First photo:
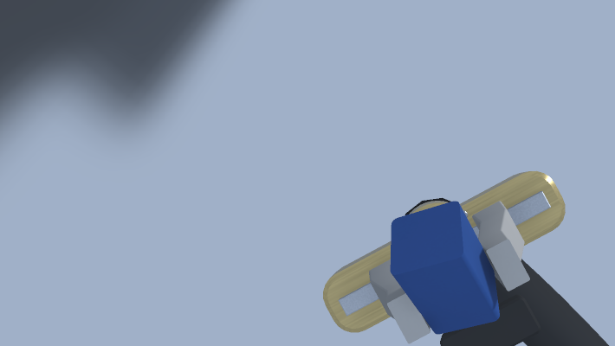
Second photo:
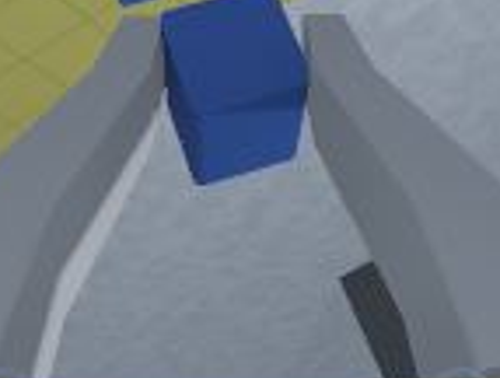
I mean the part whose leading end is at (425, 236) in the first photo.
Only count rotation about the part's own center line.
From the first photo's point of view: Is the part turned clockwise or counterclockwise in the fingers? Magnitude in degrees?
18° clockwise
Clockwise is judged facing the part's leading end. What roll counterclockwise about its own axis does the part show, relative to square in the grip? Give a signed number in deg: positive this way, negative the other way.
-18
